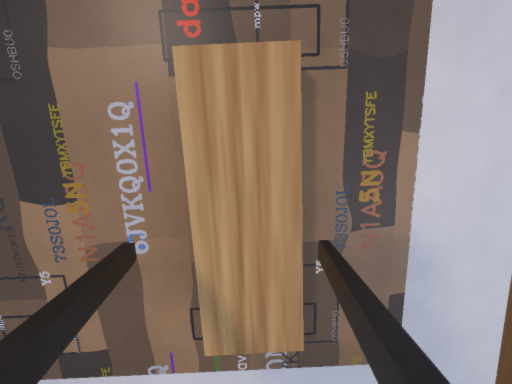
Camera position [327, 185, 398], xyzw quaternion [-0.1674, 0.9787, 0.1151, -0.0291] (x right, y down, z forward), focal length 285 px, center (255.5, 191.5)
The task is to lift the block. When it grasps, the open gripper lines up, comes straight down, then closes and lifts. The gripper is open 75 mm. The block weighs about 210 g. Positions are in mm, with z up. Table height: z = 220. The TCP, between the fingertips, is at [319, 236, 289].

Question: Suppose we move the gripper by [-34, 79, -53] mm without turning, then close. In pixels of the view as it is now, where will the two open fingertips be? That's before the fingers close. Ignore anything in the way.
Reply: [187, 336] and [300, 334]

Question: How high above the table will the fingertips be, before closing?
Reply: 16 mm

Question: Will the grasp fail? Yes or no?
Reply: Yes

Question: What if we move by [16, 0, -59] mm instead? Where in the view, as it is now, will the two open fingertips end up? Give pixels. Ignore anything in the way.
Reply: [148, 200] and [272, 199]

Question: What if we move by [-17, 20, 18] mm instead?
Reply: [147, 332] and [349, 328]
